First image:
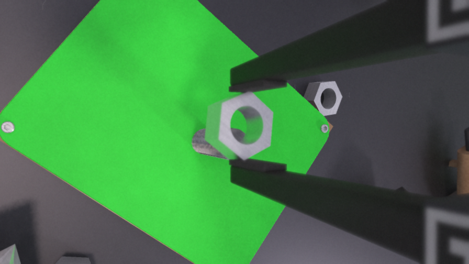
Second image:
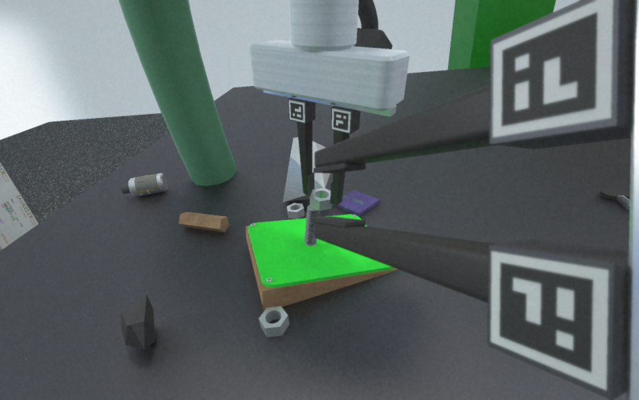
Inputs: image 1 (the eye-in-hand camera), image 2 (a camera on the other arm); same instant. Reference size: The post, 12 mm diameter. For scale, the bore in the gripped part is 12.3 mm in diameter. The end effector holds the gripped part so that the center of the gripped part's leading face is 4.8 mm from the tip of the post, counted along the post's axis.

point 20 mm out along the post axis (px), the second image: (315, 187)
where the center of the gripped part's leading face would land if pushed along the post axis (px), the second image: (321, 208)
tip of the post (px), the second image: (313, 207)
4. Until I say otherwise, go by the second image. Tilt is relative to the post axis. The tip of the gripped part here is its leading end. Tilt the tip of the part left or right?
Left
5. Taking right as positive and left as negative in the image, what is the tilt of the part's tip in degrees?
3°
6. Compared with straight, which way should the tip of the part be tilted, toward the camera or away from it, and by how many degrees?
Toward the camera, 8°
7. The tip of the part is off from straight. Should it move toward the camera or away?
toward
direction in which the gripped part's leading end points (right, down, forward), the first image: [-0.50, 0.02, 0.87]
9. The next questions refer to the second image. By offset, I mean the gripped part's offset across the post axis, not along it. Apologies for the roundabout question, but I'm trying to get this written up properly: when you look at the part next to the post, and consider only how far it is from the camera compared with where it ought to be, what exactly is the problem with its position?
It's too close to the camera
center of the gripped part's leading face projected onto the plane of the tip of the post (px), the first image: (226, 126)
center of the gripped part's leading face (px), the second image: (321, 203)
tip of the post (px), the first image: (234, 144)
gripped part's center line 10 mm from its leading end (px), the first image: (246, 125)
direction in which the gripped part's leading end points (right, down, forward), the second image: [-0.02, 0.82, 0.57]
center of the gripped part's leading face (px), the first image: (231, 126)
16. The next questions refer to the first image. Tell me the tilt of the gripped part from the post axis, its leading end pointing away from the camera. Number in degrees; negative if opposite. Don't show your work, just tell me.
-9
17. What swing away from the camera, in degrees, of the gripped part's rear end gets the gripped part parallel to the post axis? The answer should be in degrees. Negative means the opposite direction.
-9
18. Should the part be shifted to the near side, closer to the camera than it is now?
No
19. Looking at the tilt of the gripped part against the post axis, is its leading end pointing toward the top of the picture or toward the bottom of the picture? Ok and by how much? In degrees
down, 2 degrees
